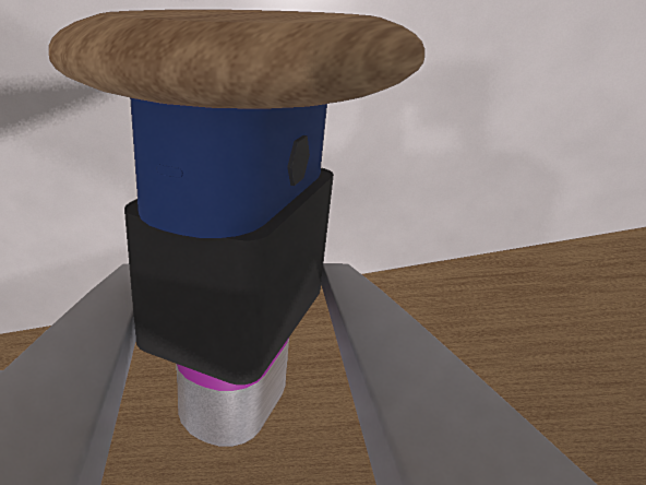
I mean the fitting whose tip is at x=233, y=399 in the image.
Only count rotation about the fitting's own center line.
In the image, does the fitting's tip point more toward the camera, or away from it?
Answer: Away
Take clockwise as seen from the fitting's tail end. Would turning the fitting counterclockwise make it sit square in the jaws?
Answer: Yes
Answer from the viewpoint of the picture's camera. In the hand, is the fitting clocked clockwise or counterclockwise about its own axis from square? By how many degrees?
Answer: Clockwise, 27.5°
